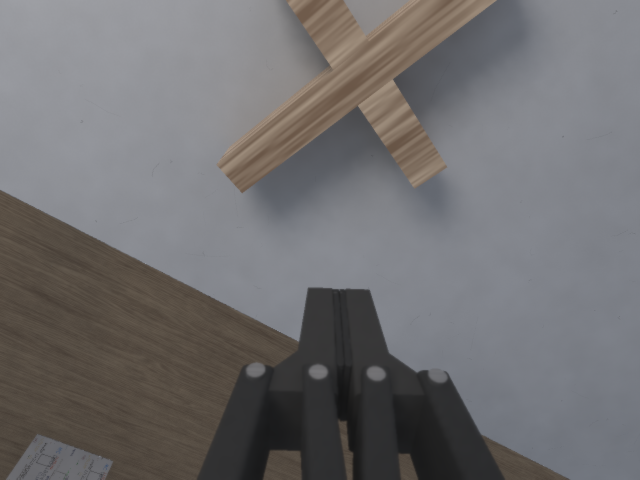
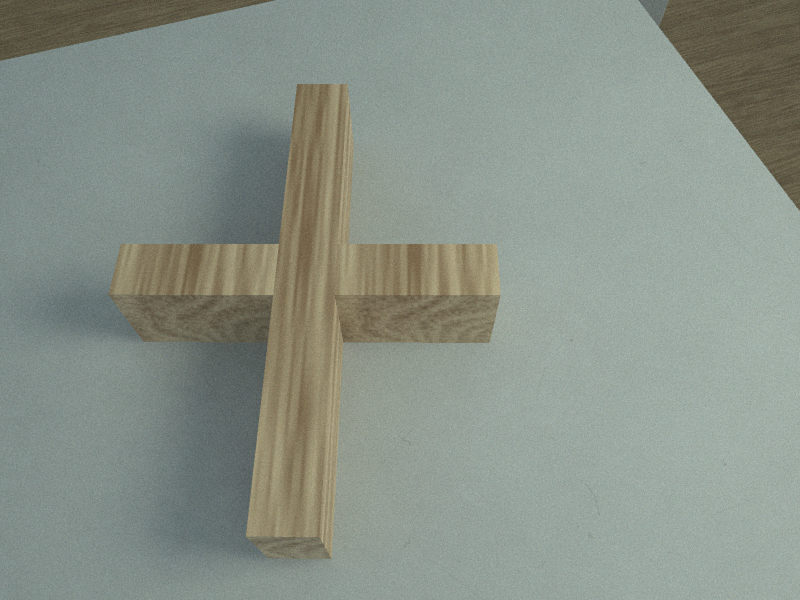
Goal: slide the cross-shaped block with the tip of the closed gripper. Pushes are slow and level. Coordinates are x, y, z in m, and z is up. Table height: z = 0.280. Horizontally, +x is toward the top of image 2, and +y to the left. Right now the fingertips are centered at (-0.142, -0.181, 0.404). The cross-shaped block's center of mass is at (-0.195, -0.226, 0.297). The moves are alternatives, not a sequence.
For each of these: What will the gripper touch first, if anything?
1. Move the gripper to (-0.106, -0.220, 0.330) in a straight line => Nothing
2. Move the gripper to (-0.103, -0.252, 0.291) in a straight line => The cross-shaped block
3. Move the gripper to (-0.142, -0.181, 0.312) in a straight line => Nothing
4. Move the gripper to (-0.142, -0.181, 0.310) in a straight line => Nothing
